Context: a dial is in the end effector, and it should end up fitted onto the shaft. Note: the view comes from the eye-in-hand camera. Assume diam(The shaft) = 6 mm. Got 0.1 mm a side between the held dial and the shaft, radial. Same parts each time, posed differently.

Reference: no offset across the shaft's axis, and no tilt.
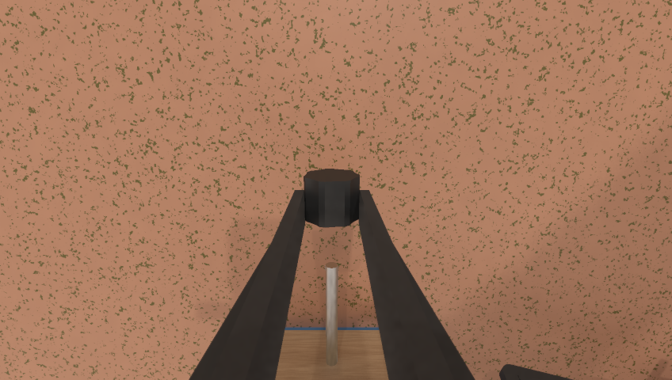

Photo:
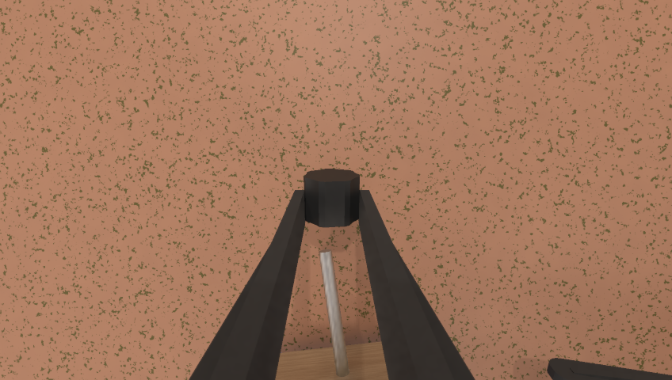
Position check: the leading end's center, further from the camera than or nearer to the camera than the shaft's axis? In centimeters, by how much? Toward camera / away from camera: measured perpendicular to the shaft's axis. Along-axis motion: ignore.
0.33 cm further
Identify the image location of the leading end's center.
(331,217)
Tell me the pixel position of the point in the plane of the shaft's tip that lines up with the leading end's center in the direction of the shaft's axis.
(336,247)
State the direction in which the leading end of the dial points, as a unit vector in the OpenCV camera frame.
[0.00, 0.96, 0.28]
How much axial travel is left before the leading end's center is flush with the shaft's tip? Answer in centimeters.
1.41 cm

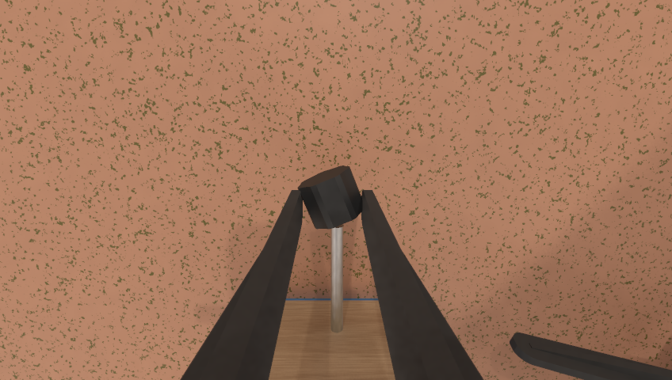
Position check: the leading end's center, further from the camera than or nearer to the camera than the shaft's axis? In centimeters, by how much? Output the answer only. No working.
0.03 cm nearer
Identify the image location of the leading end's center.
(339,216)
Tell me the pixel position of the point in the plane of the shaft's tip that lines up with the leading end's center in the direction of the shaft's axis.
(339,225)
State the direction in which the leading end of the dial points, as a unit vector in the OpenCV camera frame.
[0.37, 0.90, 0.22]
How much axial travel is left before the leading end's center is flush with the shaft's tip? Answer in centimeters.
0.45 cm

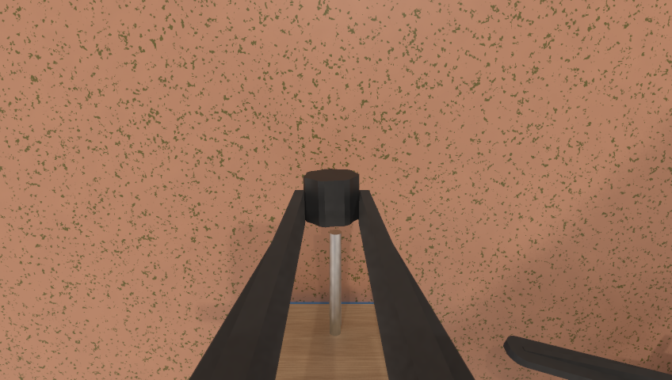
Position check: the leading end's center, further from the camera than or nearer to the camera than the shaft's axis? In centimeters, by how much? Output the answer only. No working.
0.37 cm nearer
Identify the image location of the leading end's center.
(332,217)
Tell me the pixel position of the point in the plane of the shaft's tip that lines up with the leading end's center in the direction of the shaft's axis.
(332,235)
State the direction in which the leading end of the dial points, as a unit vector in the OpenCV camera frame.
[0.02, 0.97, 0.26]
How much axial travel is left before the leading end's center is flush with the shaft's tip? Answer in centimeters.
0.89 cm
